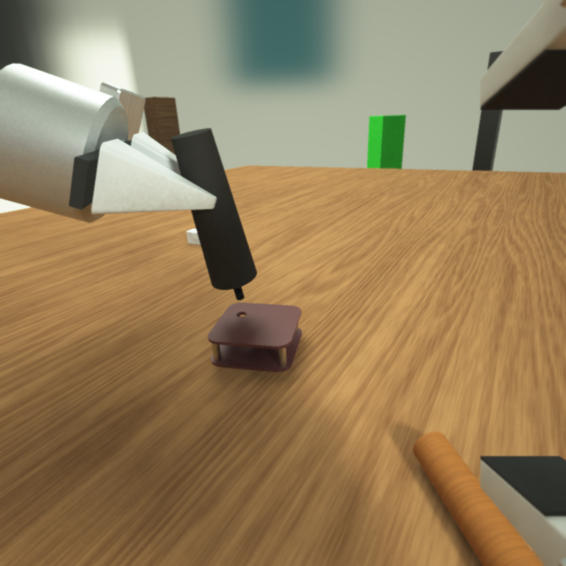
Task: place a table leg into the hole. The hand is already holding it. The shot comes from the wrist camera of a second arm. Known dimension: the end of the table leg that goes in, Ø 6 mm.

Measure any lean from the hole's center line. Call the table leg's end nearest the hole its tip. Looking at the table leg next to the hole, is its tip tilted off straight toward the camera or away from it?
Its tip is tilted off away from the camera.
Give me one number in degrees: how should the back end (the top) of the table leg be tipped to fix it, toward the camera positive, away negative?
-5°
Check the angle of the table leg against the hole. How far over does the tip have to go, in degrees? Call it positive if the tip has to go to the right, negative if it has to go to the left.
-10°
